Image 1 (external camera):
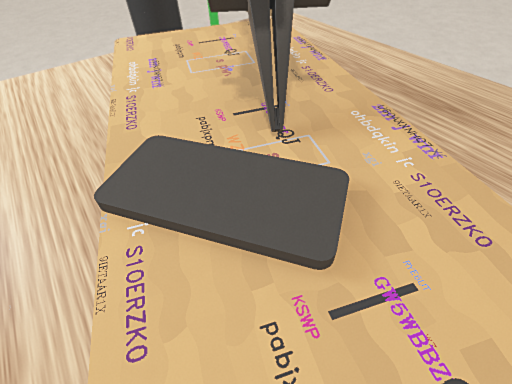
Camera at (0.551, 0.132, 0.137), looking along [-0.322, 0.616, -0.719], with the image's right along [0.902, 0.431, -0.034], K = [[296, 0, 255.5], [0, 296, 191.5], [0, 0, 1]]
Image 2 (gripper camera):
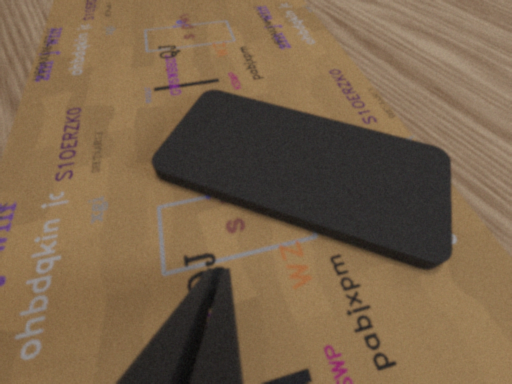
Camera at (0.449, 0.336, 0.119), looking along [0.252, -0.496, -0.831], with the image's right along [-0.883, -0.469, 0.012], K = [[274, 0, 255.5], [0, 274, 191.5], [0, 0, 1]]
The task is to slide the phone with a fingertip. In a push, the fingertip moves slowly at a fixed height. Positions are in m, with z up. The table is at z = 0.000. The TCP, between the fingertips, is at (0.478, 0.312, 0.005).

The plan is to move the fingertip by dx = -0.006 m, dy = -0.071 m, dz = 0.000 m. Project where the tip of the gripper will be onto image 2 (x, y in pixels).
(299, 163)

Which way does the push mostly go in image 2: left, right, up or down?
up

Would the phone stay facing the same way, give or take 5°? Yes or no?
Yes

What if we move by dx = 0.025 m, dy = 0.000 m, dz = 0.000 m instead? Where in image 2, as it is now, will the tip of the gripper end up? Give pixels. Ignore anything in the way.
(171, 248)

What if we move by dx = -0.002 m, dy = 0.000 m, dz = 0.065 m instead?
(198, 188)
